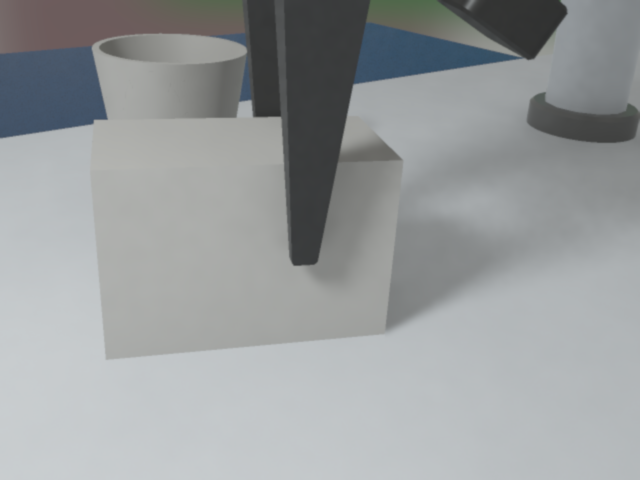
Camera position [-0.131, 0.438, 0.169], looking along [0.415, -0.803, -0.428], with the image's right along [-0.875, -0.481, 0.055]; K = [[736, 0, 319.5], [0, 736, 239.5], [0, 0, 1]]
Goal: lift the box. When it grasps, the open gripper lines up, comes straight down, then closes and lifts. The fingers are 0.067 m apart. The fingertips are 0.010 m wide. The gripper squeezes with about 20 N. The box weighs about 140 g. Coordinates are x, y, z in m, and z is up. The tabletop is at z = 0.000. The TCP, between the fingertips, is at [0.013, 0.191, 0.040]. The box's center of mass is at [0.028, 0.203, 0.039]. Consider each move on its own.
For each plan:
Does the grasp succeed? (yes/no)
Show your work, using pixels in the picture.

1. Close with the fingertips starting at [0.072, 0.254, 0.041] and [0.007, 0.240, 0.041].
Open fingertips: [72, 241] and [231, 272]
Their height above the table: 0.041 m
Way in: clear.
The fingers overlap it by 0.038 m from their tips.
They meet a corner or a slope.
That's too steep for friction to hold.
Answer: no

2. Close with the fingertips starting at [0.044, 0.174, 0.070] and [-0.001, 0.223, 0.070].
Open fingertips: [248, 133] and [275, 189]
Their height above the table: 0.070 m
Way in: clear.
The fingers overlap it by 0.008 m from their tips.
Width at the pads: 0.059 m
Once gripped, the pads press on it head-on.
Weight: about 140 g
Center of mass: [241, 228], 0.007 m horizontally from the middle of where it's gripped
The pads can hold that.
Answer: yes
